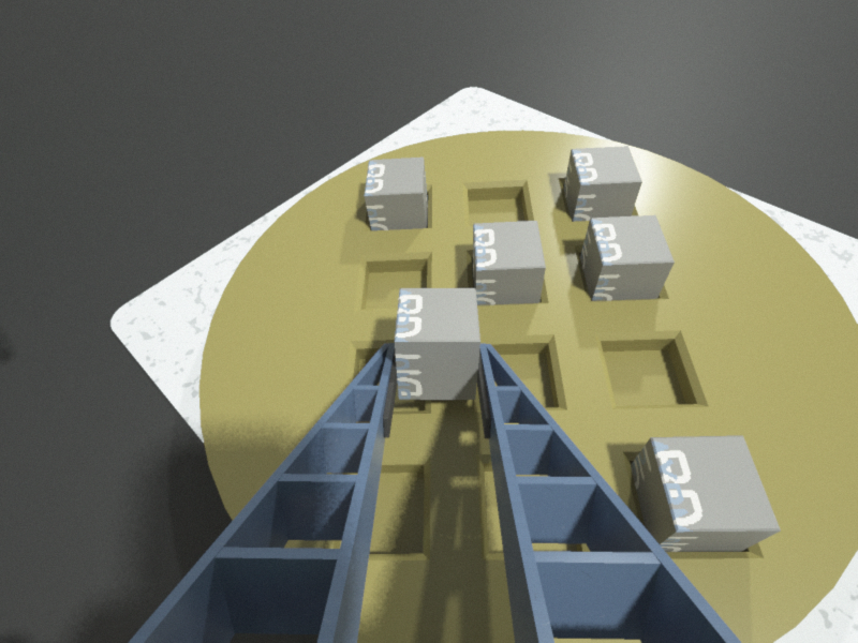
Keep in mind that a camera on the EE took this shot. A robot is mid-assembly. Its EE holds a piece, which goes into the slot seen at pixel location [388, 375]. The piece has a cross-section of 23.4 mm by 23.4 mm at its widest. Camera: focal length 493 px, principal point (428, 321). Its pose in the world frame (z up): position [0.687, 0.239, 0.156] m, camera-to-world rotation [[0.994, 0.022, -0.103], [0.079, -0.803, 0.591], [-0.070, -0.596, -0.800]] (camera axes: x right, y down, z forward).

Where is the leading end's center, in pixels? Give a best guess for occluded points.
(437, 372)
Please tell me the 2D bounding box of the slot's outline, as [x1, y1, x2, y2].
[347, 343, 425, 409]
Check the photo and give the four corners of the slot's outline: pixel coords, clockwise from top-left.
(355, 345), (425, 343), (424, 407), (347, 409)
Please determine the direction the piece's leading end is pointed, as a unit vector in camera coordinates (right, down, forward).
[0.01, 0.74, 0.67]
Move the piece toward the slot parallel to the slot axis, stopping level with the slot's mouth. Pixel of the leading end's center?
(437, 378)
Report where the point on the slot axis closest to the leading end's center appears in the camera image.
(386, 369)
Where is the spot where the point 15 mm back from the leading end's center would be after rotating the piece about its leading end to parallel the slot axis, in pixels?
(434, 346)
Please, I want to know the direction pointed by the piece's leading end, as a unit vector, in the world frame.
[-0.04, -0.20, -0.98]
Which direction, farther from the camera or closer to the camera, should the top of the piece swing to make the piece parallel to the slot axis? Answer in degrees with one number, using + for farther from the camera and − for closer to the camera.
-11
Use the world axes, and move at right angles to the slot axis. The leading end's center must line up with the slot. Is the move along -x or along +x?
-x
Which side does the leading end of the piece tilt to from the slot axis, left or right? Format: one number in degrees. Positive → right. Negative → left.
-5
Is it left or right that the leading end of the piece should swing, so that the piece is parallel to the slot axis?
right
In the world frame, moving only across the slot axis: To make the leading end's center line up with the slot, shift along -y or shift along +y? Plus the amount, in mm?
0.5 mm +y
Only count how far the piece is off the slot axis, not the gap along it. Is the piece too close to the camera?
Yes.
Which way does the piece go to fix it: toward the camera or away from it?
Away from the camera, 4.8 mm.
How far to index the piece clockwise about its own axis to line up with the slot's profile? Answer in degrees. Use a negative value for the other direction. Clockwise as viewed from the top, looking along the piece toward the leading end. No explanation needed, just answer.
0
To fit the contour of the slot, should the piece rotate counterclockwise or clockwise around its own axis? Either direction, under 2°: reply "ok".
ok
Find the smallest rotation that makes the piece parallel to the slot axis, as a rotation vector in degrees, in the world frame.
[12, -3, 0]
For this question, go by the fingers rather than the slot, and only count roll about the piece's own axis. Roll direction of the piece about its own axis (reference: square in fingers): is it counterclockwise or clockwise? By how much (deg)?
0°
